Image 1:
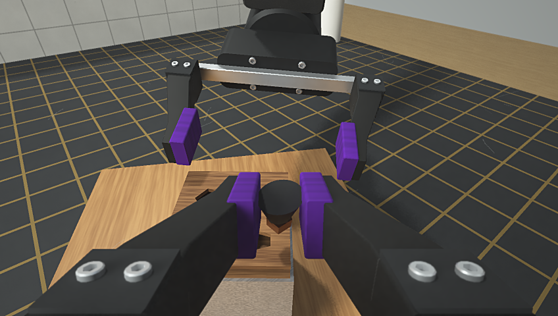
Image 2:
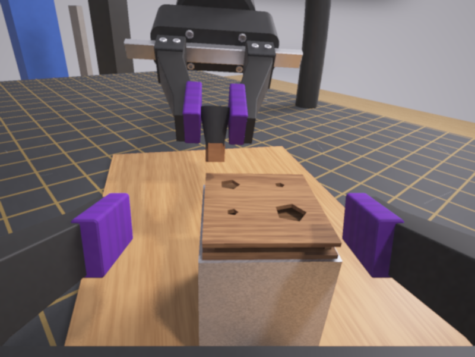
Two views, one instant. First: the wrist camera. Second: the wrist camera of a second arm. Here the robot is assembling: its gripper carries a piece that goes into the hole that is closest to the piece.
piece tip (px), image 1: [279, 222]
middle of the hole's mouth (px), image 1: [260, 239]
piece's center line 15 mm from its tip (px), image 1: [279, 209]
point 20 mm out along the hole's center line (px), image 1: [259, 208]
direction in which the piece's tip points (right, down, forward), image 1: [-0.02, 0.50, 0.87]
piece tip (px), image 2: [215, 162]
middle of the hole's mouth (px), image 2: [229, 184]
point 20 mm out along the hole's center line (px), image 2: [231, 149]
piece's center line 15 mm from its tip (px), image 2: [215, 133]
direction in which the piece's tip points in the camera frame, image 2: [-0.01, 1.00, 0.06]
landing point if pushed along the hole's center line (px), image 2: [214, 183]
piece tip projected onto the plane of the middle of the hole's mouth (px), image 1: [278, 241]
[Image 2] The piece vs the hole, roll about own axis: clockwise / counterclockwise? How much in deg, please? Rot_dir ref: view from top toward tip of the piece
counterclockwise, 15°
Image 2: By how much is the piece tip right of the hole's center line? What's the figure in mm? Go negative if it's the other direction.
-8
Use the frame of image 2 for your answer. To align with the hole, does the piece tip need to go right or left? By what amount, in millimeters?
right, 8 mm
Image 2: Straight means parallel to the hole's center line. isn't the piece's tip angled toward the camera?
yes
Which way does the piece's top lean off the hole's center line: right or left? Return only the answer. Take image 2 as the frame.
left
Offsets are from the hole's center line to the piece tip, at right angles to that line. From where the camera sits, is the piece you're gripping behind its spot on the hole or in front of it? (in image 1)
In front
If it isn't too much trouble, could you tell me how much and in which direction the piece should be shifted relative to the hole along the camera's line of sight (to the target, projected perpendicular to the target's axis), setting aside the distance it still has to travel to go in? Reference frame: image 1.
1 mm away from the camera
